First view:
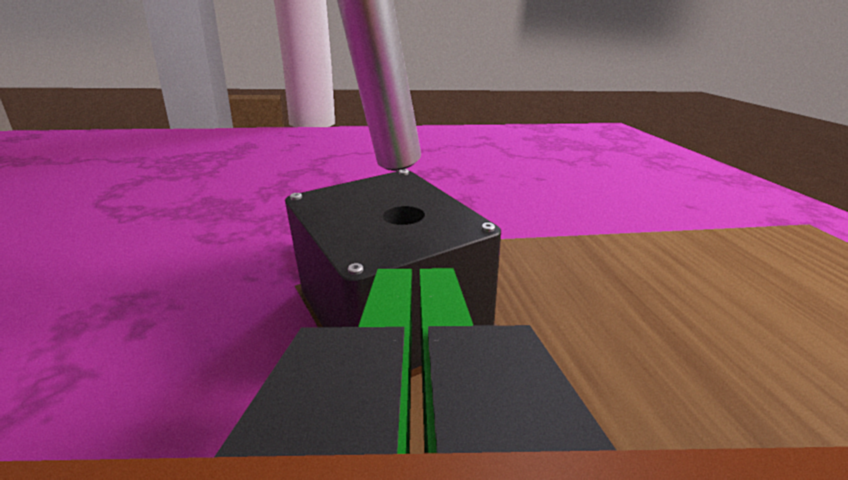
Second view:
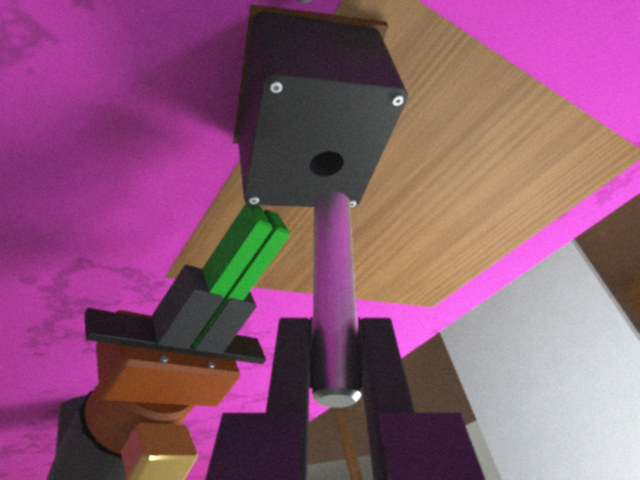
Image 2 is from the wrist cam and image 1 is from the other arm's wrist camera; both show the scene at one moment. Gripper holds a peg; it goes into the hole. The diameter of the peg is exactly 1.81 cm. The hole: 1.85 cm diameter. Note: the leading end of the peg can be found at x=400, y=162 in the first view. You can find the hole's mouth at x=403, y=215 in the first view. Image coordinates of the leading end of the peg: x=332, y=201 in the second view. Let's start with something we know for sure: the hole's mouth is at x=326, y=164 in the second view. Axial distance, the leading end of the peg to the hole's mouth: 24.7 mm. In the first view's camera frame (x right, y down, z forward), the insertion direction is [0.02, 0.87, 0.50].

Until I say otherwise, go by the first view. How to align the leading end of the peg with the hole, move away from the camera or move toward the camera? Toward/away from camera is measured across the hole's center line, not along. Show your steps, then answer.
The first view: tip at x=400, y=162, hole at x=403, y=215
The second view: tip at x=332, y=201, hole at x=326, y=164
Let g be the gap along the axis, d the offset away from the first view's camera, and s the offset to the right in the first view
s ≈ -0.5 mm
In the first view it looks 21.2 mm out along the axis: 0.89 g + 0.45 d = 21.2
In the second view it looks 18.3 mm out along the axis: 0.72 g - 0.43 d + 0.54 s = 18.3
Solving: g = 24.7 mm, d = -1.8 mm
Final answer: Away
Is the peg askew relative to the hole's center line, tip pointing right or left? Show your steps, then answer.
Tip at x=400, y=162
50 mm back along its center line: x=371, y=29
If it were straight, that would be at x=393, y=25
The difference has a component of 21.8 px left
At about 2.91 px/mm, that's 21.8 / 2.91 = 7.5 mm
Its back end leans asin(7.5 / 50) = 9° that way, so its tip points right
Final answer: Right
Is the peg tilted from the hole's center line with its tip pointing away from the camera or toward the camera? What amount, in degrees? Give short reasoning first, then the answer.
If it were straight, the peg would be seen about 70° from end-on
It's seen about 65° from end-on
Its back end leans 70 - 65 = 5° toward the camera, so its tip points away from the camera
Final answer: Away, 5 degrees
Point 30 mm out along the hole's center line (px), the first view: x=400, y=148
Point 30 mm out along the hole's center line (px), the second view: x=337, y=207
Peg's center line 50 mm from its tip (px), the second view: x=333, y=286
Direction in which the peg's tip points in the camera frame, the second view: [0.00, -0.79, 0.61]
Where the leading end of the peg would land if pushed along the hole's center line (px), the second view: x=323, y=166
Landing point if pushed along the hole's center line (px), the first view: x=402, y=217
